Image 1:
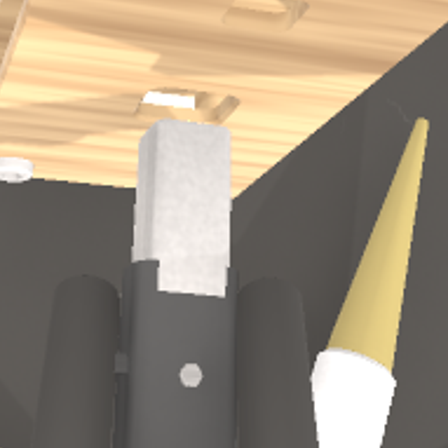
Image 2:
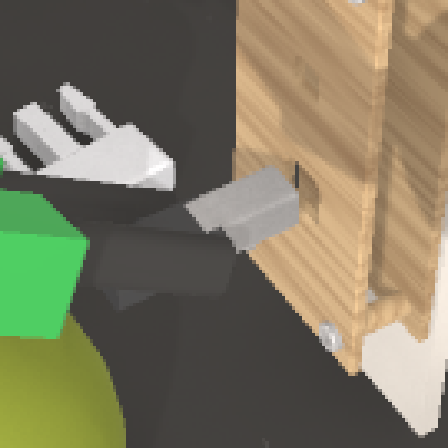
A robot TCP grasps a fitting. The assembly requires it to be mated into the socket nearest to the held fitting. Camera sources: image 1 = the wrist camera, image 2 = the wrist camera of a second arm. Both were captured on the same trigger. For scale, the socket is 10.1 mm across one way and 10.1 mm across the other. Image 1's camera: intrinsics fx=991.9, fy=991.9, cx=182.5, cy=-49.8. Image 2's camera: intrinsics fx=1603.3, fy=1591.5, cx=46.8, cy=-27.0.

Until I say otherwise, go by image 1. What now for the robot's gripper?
It's lined up and straight, so slide it straight in.

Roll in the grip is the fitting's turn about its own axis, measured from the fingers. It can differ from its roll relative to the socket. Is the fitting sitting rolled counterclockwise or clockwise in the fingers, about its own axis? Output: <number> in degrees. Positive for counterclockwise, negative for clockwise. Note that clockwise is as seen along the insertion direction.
-18.0

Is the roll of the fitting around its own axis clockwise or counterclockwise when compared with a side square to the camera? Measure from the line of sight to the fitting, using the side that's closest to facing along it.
Clockwise
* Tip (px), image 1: (184, 133)
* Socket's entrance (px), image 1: (185, 108)
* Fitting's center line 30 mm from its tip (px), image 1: (174, 426)
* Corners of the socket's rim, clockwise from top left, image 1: (154, 87), (241, 98), (213, 128), (132, 118)
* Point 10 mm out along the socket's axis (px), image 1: (184, 194)
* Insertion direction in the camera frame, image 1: [0.01, -0.86, 0.50]
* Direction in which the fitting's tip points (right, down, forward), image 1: [0.03, -0.88, 0.48]
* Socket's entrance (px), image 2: (300, 189)
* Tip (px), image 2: (285, 194)
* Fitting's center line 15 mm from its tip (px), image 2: (210, 228)
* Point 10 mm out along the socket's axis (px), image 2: (252, 210)
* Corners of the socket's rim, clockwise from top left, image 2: (285, 151), (318, 186), (316, 227), (283, 192)
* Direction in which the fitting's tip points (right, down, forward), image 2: [0.89, -0.35, 0.30]
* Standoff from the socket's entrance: 3.1 mm
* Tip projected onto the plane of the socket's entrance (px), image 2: (300, 187)
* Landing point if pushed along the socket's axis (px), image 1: (184, 107)
